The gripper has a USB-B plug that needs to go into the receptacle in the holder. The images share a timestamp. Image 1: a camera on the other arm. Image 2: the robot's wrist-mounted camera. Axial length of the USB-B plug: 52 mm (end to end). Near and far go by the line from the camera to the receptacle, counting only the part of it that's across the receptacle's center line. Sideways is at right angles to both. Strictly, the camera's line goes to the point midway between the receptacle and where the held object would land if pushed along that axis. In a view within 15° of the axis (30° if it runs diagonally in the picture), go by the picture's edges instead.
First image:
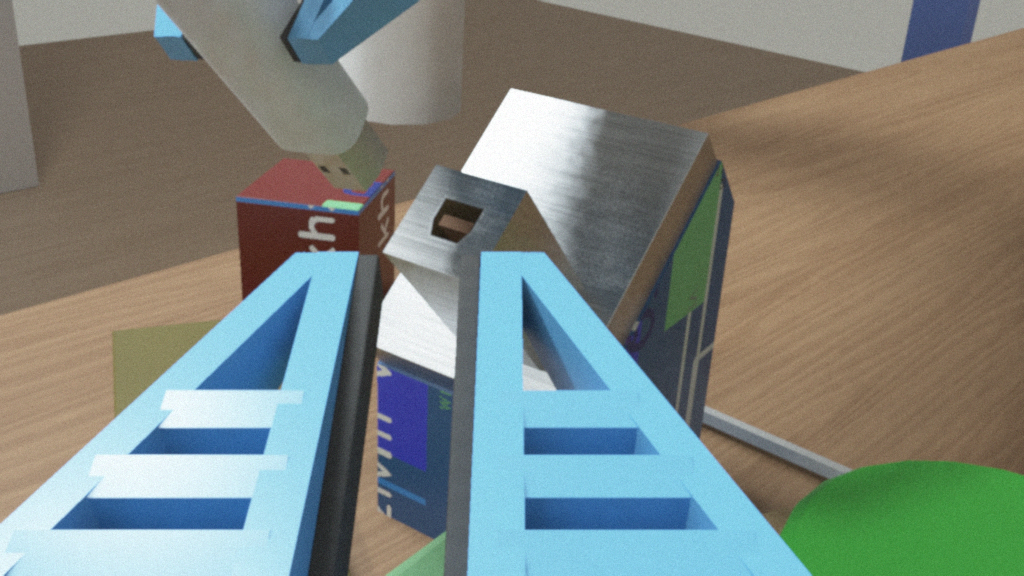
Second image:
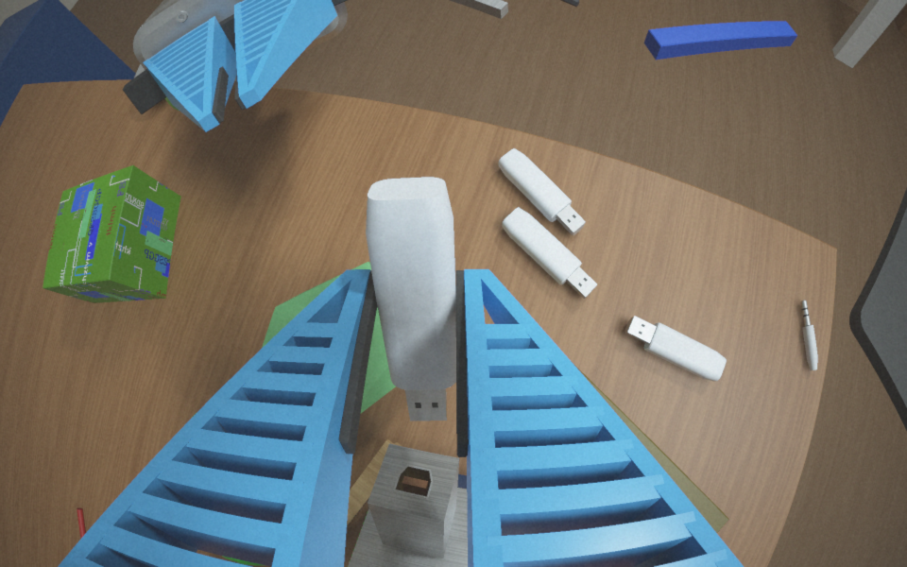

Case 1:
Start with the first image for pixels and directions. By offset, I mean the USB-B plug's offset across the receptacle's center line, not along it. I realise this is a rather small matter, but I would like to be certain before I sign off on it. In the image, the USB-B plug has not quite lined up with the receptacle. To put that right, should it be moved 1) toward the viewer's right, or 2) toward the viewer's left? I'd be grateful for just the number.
1
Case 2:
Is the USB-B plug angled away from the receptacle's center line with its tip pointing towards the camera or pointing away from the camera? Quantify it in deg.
4° away
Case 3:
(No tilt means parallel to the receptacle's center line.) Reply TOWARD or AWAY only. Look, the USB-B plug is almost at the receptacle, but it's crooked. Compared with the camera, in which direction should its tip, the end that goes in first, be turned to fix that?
TOWARD
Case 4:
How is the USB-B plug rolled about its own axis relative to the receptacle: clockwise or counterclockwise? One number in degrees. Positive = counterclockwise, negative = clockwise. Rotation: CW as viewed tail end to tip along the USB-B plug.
+12
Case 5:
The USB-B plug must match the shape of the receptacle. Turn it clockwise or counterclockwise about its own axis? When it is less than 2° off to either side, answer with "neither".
Clockwise
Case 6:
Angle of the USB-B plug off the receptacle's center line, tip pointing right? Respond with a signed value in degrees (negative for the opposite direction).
-1
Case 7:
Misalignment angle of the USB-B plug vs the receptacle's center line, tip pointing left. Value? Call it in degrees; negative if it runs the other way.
+1
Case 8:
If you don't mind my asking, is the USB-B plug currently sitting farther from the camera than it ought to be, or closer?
closer
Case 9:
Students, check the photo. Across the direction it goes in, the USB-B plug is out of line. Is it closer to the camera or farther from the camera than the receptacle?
Closer
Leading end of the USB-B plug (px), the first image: (358, 170)
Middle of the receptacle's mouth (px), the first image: (454, 221)
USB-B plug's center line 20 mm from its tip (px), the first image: (298, 91)
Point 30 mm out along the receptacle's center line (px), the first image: (378, 114)
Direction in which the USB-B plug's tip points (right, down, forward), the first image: [0.29, 0.44, 0.85]
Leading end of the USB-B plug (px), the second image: (429, 408)
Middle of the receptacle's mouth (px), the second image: (414, 480)
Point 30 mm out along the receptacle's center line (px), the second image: (408, 415)
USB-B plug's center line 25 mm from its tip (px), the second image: (419, 323)
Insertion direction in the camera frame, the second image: [-0.02, 0.80, 0.60]
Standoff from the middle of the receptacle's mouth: 24.2 mm
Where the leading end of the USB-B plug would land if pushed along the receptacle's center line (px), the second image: (430, 461)
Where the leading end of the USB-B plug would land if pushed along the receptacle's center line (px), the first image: (422, 250)
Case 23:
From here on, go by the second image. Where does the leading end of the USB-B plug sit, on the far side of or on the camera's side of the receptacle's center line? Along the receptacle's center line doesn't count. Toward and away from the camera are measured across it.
Far side
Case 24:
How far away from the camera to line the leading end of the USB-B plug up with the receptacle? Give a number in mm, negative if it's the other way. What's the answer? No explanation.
-5.8
